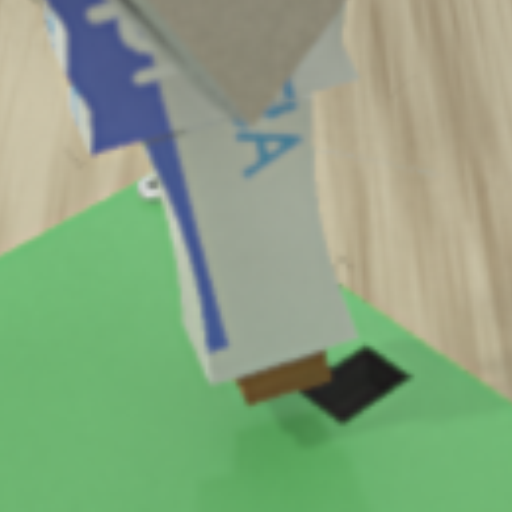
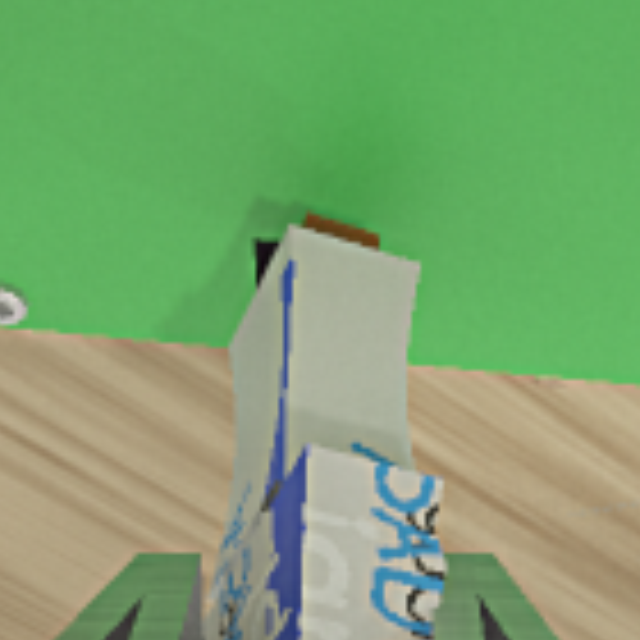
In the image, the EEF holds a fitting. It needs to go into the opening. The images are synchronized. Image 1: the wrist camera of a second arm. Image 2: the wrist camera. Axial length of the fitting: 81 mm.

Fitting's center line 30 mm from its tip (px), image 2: [314, 532]
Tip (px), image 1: [280, 376]
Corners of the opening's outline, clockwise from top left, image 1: [294, 390], [365, 343], [413, 377], [342, 426]
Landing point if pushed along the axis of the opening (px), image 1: [284, 402]

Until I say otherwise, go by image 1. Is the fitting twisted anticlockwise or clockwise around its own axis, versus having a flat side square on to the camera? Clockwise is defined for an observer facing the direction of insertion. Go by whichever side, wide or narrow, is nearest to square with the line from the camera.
Anticlockwise

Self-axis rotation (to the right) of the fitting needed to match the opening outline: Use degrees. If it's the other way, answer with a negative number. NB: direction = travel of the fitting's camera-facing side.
22
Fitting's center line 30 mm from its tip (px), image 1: [219, 118]
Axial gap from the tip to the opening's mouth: 3.8 mm

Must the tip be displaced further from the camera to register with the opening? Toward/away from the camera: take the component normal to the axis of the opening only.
Yes

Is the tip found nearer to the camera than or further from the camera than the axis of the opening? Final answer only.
Nearer
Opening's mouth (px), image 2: [297, 283]
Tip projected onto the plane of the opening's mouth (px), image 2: [330, 228]
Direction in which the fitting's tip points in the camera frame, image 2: [0.00, -0.73, 0.68]
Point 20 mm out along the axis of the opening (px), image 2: [259, 447]

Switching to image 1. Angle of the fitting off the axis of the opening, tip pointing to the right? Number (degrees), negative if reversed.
4

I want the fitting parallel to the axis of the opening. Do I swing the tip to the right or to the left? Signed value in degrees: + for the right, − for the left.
-4
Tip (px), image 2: [324, 257]
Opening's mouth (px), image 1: [354, 383]

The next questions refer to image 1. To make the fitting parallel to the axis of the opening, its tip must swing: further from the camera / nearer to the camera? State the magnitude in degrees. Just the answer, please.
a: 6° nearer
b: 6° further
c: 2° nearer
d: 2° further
b

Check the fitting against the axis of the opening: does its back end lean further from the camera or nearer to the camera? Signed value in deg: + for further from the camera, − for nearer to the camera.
6

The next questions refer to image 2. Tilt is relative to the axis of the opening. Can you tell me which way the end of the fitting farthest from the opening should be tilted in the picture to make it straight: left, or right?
Left
